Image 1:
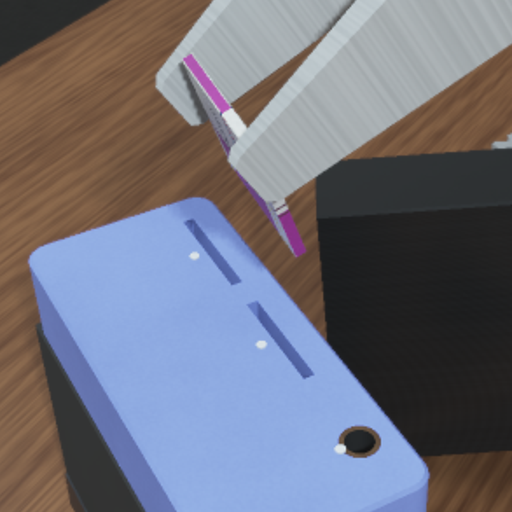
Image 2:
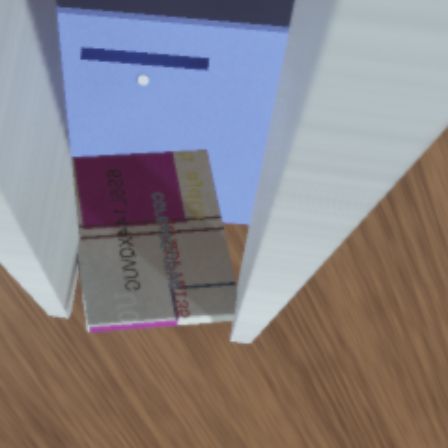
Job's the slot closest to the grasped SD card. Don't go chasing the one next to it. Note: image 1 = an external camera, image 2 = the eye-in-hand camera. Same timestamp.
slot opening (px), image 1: (279, 338)
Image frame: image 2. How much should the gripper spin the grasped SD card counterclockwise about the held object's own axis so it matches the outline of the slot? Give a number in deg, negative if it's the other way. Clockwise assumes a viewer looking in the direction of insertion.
0
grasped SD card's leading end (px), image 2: (135, 156)
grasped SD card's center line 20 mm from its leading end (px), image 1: (240, 145)
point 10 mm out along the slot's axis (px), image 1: (278, 300)
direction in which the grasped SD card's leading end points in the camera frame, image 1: [0.18, 0.47, 0.87]
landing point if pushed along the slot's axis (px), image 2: (144, 65)
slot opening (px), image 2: (144, 58)
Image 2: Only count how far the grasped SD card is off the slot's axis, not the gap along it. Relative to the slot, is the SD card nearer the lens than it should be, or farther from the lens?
Farther
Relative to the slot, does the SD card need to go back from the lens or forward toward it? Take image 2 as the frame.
Forward toward the lens, 1.3 mm.
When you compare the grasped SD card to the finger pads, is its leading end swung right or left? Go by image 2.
left
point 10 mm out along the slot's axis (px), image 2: (142, 84)
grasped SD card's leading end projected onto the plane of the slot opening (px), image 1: (274, 341)
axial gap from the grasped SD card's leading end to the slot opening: 32.8 mm
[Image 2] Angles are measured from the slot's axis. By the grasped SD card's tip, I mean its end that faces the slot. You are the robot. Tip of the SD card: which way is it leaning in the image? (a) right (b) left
b
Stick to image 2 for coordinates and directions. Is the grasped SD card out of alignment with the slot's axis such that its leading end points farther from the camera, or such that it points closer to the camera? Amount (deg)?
20° closer
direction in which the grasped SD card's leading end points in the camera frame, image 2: [-0.15, -0.92, 0.37]
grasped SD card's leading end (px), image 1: (268, 208)
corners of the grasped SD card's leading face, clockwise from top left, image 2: (64, 156), (207, 148), (205, 156), (63, 164)
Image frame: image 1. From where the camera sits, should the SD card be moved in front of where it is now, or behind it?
behind
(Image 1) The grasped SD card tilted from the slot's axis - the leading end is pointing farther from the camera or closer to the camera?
farther
